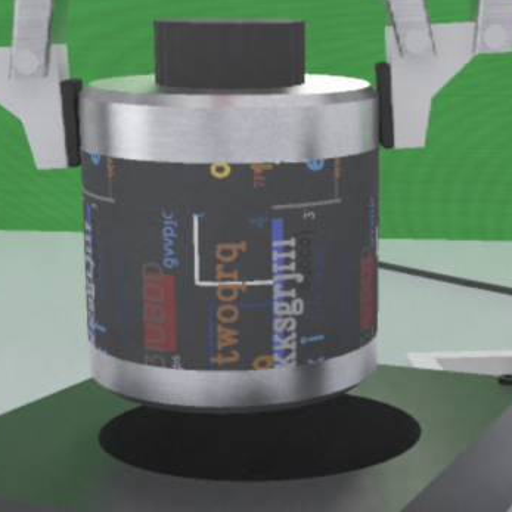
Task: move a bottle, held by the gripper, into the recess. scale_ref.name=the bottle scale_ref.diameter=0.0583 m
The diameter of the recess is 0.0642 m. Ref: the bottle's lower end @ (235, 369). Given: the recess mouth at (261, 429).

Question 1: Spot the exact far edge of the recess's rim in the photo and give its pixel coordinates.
(259, 388)
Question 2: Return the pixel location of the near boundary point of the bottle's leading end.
(234, 413)
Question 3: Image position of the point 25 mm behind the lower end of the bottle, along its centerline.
(233, 250)
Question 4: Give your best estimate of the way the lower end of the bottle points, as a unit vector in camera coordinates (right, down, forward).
[-0.01, 0.98, 0.21]
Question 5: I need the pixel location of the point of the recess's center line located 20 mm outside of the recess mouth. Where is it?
(261, 331)
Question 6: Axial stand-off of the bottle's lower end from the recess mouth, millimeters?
10.3 mm
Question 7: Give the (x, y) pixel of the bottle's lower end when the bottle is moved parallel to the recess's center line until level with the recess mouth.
(235, 418)
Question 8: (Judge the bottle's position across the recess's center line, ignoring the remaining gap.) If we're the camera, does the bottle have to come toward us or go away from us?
toward us
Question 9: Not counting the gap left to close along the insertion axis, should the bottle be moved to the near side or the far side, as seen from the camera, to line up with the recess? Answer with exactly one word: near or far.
near
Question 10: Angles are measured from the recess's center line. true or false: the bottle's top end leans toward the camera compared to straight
true
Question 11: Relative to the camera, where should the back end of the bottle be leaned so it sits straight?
Away from the camera
